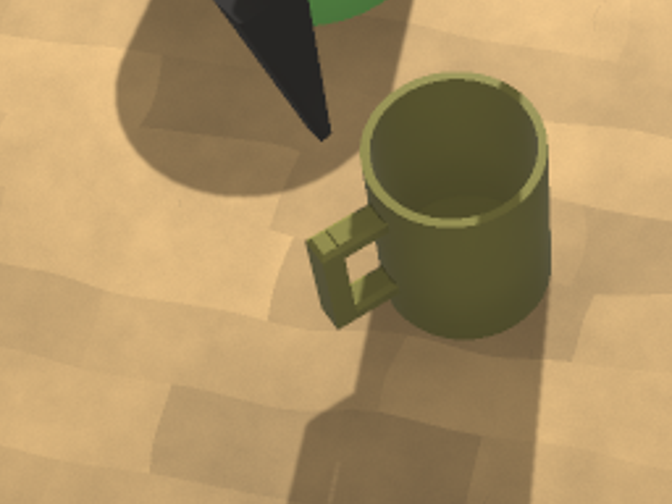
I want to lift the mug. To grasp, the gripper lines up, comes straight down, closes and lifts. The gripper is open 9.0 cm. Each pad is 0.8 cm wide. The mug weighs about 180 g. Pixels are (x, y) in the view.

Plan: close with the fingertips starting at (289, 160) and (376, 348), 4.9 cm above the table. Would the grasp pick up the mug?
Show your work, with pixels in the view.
Way in: clear.
The fingers overlap it by 2.2 cm from their tips.
Width at the pads: 1.2 cm
Once gripped, the pads press on it head-on.
Weight: about 180 g
Center of mass: (447, 225), 4.7 cm horizontally from the middle of where it's gripped
The pads can hold that.
Answer: Yes
